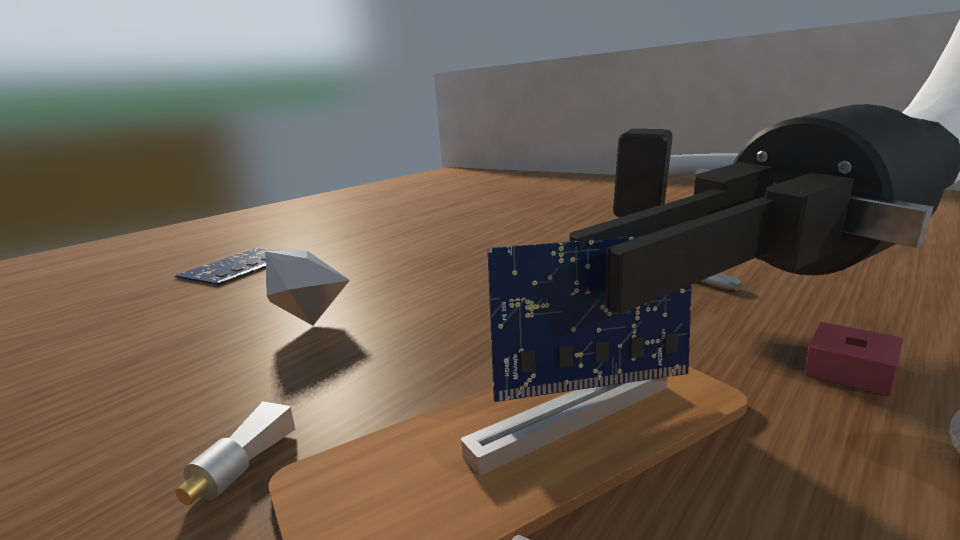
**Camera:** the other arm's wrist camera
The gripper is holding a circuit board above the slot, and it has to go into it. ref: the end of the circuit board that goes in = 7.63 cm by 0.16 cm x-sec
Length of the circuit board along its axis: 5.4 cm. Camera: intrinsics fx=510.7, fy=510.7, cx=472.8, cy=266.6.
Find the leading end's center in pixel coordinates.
[594, 386]

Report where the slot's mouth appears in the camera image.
[573, 402]

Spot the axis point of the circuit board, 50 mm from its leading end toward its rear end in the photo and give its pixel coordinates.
[594, 252]

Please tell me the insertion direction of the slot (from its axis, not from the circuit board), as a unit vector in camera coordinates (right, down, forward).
[0.07, 0.95, 0.32]

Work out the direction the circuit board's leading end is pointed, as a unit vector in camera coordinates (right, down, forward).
[0.05, 0.98, 0.18]

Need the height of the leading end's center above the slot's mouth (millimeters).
2.8 mm

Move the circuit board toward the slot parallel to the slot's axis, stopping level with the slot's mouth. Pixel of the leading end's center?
[594, 393]

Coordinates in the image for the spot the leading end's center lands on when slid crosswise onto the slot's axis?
[572, 395]

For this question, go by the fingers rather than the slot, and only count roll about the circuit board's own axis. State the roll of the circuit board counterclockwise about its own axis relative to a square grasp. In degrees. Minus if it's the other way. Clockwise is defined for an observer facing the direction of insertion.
-17

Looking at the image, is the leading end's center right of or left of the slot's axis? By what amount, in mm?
right, 7.7 mm

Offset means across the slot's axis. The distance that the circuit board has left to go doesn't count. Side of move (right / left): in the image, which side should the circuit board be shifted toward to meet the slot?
Left

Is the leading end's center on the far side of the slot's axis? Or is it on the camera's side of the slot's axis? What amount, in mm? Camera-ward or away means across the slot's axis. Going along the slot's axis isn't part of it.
far side, 6.7 mm

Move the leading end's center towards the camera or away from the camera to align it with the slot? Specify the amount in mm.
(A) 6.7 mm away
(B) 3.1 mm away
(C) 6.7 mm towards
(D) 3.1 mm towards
C

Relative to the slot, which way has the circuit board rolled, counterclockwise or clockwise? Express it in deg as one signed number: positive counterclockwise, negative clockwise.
-17

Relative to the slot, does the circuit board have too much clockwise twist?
Yes.

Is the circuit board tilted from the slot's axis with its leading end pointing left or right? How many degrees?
0°

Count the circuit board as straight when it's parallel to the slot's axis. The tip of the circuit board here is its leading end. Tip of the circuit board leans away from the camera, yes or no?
No
